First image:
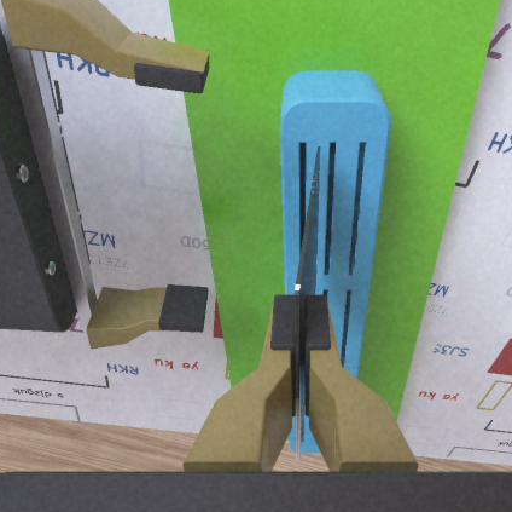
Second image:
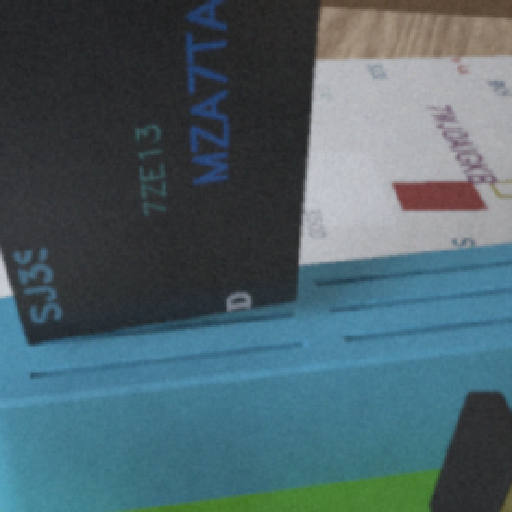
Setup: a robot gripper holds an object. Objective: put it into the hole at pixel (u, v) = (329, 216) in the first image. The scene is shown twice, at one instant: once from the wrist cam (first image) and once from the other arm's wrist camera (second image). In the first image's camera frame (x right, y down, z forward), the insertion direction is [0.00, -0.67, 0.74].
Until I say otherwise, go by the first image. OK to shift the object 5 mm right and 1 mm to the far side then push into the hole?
No. Tilt the object's back end 4° right and 4° to the far side, pivoting on its tip. Then make that move, and slide it straight in.
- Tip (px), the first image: (317, 221)
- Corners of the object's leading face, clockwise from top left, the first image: (317, 150), (320, 150), (316, 279), (314, 279)
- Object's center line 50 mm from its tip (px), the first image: (308, 298)
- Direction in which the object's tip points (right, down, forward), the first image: [0.08, -0.63, 0.78]
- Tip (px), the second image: (162, 322)
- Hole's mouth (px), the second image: (163, 327)
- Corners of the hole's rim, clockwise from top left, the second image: (32, 339), (288, 311), (291, 316), (32, 345)
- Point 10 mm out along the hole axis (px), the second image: (161, 286)
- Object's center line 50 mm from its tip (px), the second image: (136, 59)
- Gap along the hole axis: 5 mm
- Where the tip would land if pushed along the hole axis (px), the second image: (163, 342)
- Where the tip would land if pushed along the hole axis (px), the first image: (316, 214)
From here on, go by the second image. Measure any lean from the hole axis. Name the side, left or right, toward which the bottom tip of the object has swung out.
right
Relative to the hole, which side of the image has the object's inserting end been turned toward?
Right
